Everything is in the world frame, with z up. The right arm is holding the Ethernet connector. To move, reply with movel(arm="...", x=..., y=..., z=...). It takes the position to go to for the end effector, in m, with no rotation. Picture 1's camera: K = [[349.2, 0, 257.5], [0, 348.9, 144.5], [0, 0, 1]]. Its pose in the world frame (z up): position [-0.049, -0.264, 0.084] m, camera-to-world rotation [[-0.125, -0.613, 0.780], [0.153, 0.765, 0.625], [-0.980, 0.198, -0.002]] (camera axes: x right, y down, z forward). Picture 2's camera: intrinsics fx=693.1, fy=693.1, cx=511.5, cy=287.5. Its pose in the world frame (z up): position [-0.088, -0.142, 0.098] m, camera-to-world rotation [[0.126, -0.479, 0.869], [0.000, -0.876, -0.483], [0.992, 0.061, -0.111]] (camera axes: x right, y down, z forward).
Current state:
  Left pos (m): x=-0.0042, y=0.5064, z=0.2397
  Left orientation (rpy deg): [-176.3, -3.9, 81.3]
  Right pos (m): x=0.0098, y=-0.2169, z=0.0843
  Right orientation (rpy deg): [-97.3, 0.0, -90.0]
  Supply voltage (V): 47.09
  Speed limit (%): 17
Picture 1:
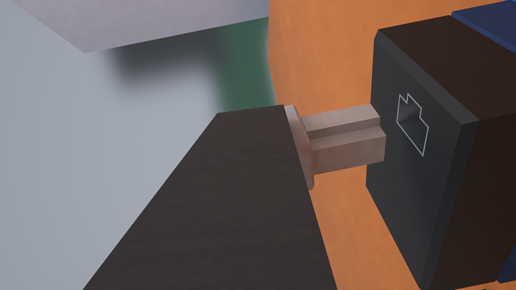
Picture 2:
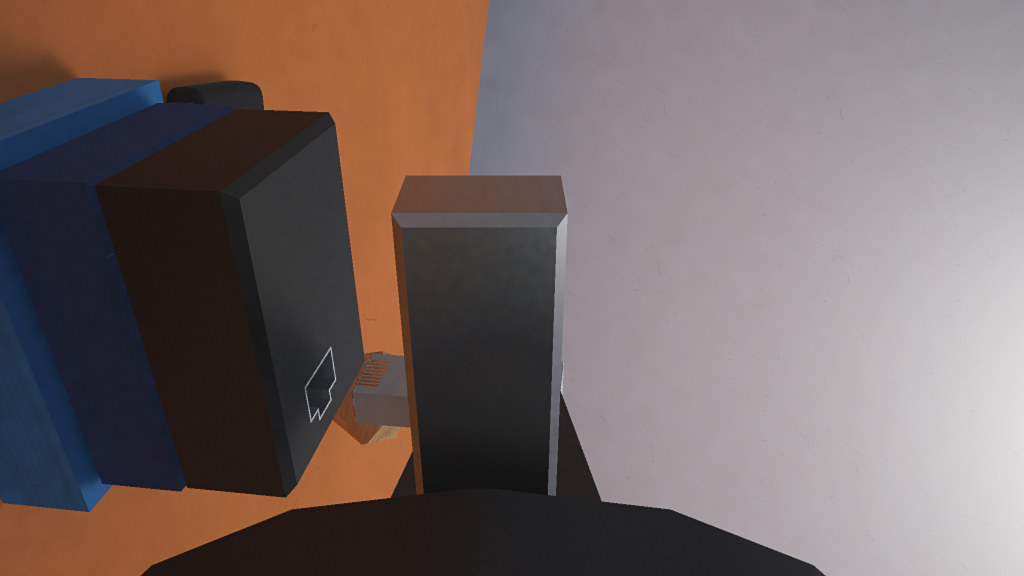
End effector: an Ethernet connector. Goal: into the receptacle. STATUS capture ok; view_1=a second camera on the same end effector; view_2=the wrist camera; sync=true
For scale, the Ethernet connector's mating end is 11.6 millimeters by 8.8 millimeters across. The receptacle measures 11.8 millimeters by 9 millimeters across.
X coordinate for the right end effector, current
0.0098 m
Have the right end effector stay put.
movel(arm="right", x=0.0098, y=-0.2169, z=0.0843)
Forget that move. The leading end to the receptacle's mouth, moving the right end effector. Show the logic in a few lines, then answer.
Now at x=0.0098, y=-0.2169, z=0.0843
Move by x=0.0000, y=0.0000, z=-0.0079
x: 0.0098 + 0.0000 = 0.0098
y: -0.2169 + 0.0000 = -0.2169
z: 0.0843 - 0.0079 = 0.0764
Answer: movel(arm="right", x=0.0098, y=-0.2169, z=0.0764)
